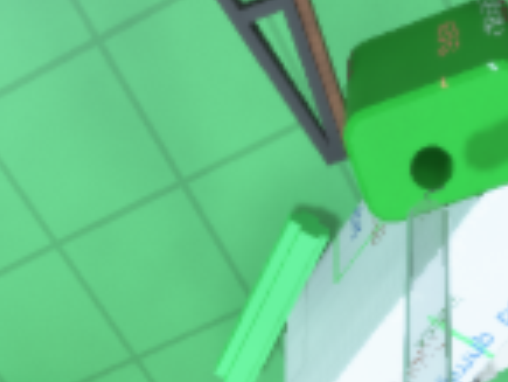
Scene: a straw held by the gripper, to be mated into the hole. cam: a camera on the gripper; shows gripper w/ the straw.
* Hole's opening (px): (431, 168)
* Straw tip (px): (428, 219)
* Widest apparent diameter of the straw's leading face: 43 px
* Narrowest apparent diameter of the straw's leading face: 41 px
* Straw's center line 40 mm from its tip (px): (427, 344)
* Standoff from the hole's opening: 17.8 mm
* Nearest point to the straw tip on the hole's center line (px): (435, 214)
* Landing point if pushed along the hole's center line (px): (425, 173)
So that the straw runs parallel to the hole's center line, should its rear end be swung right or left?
Right
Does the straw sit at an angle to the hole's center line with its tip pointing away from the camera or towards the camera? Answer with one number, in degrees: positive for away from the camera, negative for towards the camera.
1
